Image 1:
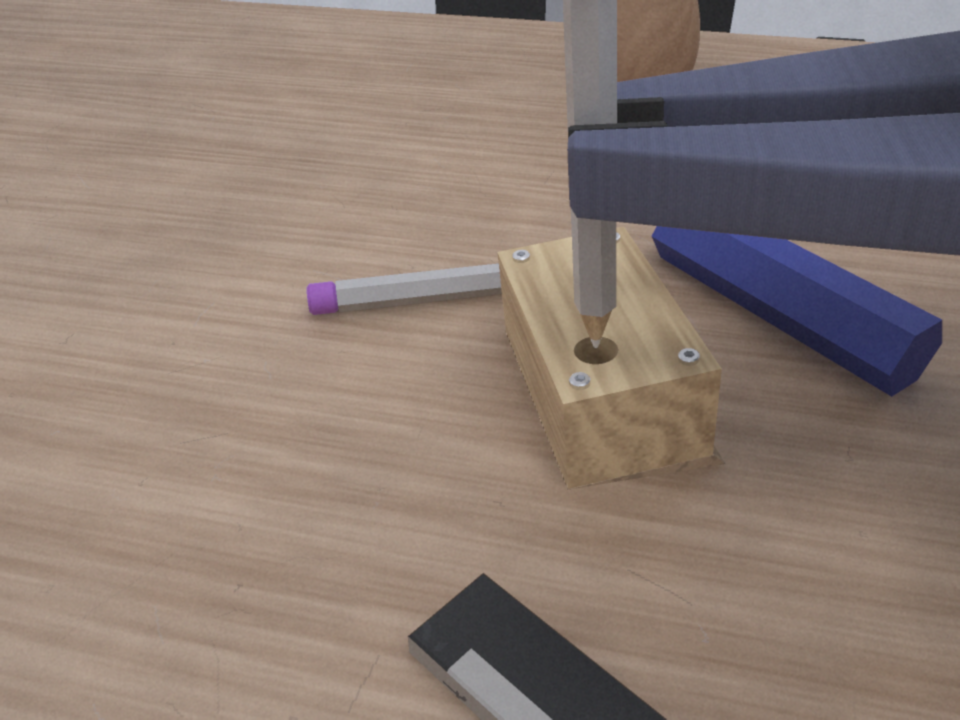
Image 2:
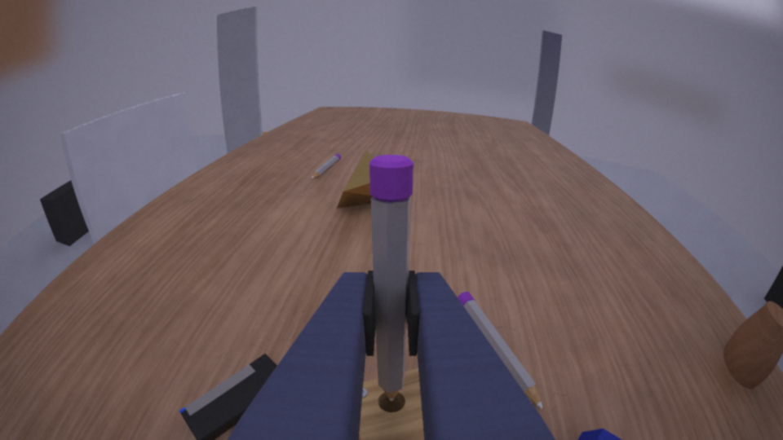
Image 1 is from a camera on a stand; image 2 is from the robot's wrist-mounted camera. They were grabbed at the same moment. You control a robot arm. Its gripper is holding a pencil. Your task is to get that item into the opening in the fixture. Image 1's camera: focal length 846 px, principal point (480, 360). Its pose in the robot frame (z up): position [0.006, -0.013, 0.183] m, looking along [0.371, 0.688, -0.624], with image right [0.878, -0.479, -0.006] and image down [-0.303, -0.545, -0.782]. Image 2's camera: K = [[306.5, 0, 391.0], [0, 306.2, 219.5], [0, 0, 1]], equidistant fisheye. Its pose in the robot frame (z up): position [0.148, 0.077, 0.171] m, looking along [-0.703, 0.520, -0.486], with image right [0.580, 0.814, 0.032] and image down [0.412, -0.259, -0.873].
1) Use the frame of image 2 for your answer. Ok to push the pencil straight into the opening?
Yes. It's lined up and straight, so push it straight in.
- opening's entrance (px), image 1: (595, 350)
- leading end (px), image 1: (596, 346)
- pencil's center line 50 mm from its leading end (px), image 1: (592, 149)
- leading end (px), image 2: (391, 400)
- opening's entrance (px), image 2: (391, 401)
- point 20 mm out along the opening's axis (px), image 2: (391, 370)
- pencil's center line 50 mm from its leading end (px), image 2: (391, 300)
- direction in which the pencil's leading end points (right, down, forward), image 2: [0.00, 0.91, 0.40]
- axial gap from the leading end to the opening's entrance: 1.1 mm
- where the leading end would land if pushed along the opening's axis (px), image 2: (391, 401)
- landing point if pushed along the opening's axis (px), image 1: (596, 350)
